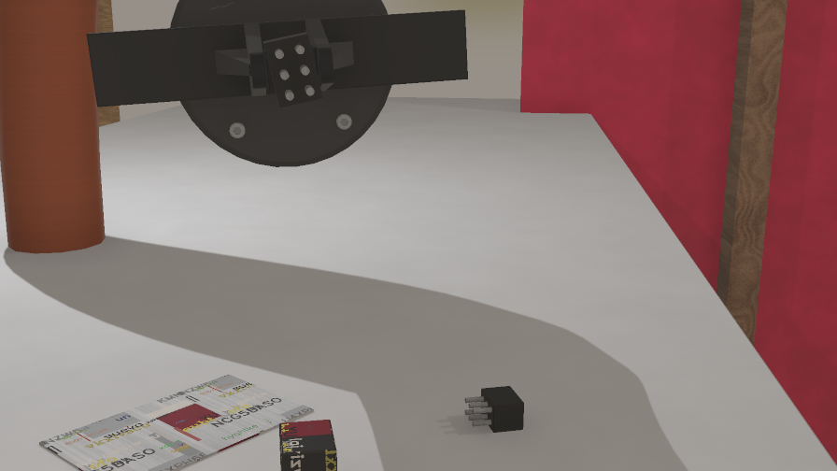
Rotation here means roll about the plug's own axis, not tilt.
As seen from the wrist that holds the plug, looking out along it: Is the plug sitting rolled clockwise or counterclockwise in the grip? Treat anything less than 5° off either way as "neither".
clockwise

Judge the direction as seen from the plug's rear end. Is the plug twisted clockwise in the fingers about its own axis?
yes

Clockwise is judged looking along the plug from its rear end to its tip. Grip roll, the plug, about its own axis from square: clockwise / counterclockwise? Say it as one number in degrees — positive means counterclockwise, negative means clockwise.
-9
